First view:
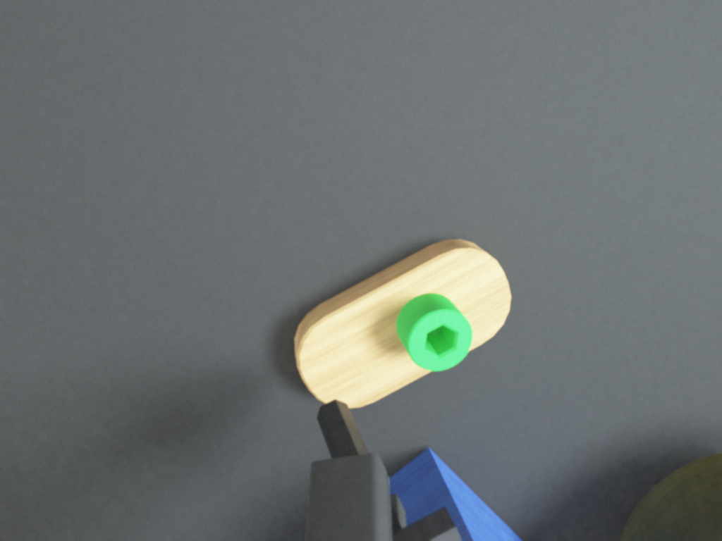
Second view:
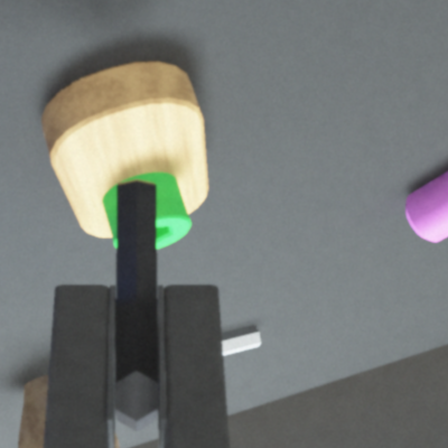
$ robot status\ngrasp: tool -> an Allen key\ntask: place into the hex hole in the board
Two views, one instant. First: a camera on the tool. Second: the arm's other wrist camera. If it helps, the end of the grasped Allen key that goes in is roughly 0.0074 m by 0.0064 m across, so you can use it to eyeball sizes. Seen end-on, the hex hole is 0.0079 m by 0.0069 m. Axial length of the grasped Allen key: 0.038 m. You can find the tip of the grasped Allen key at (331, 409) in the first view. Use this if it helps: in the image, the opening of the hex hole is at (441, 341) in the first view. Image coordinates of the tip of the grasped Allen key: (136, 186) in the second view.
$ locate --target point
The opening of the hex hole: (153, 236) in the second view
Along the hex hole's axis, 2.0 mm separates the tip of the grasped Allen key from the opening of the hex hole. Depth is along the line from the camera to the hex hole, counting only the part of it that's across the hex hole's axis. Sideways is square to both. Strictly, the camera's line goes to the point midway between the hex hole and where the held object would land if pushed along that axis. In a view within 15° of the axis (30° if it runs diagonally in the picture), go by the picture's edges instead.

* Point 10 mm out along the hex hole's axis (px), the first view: (457, 364)
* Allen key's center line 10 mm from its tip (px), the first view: (345, 444)

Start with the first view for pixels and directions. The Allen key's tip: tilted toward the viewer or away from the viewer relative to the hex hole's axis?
Toward

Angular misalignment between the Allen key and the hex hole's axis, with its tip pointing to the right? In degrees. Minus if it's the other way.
-3

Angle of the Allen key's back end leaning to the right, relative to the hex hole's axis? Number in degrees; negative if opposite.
3
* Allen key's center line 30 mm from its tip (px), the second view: (136, 368)

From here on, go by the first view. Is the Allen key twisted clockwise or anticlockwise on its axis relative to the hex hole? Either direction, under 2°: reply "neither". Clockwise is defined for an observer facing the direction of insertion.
Clockwise
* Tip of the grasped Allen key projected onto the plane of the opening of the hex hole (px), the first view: (330, 404)
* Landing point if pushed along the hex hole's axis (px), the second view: (133, 175)

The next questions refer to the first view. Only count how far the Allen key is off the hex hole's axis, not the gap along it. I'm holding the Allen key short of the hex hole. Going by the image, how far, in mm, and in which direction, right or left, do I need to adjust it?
29 mm, right
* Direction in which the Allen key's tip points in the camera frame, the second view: [0.00, -0.96, 0.29]
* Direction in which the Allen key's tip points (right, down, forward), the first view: [-0.34, -0.54, 0.77]

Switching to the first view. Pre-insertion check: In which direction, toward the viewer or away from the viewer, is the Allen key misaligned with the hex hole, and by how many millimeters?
Away from the viewer, 3 mm

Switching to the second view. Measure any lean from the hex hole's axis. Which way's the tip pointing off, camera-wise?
Toward the camera.

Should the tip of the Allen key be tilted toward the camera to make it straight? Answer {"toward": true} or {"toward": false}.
{"toward": false}
